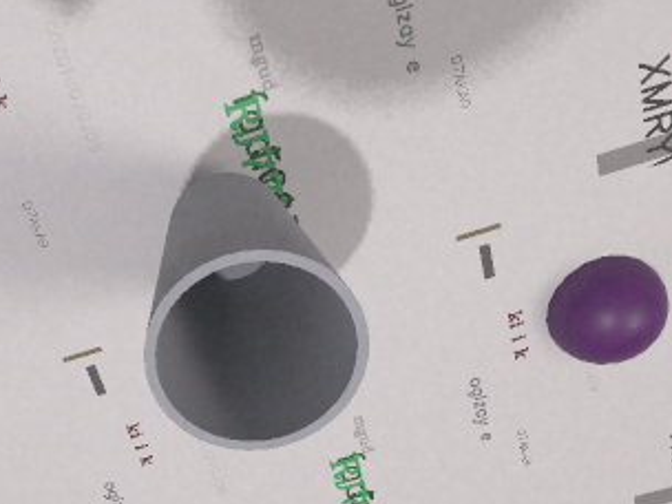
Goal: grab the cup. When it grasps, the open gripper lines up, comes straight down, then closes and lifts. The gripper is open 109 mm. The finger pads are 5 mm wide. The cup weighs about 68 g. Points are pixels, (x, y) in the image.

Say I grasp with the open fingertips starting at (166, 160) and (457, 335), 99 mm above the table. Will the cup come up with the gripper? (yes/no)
no
